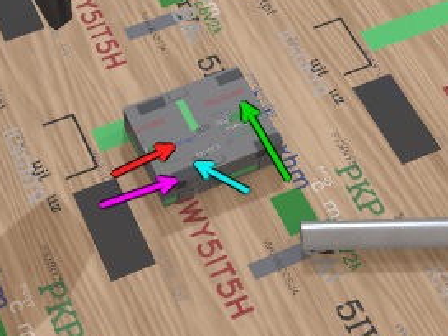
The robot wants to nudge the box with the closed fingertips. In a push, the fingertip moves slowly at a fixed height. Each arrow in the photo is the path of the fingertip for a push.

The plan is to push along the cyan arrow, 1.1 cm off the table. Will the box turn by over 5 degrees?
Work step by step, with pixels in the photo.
The push goes from (246, 190) to (197, 164).
In the photo, it goes mostly left.
The center of mass is at (201, 134).
The push's line passes below the center of mass.
Pushing left, below the center of mass, turns it clockwise.
Answer: Yes.
